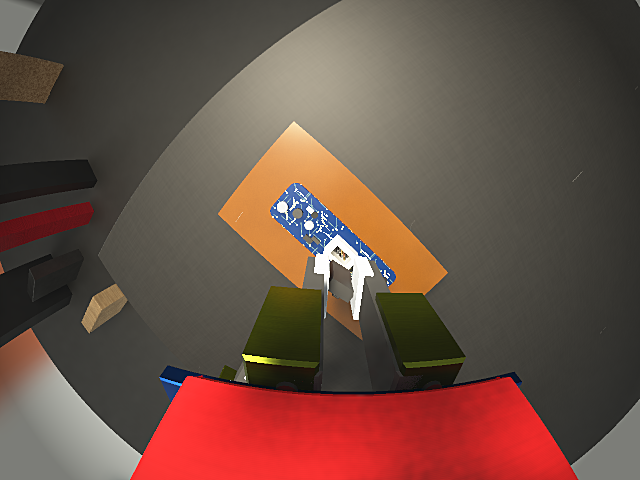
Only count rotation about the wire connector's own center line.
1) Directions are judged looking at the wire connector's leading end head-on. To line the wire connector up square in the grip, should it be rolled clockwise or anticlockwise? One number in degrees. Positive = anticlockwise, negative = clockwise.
-31

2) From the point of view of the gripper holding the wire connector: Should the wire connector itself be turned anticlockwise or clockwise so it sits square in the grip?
Anticlockwise

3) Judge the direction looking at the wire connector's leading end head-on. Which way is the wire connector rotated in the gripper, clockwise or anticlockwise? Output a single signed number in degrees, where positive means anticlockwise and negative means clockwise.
31
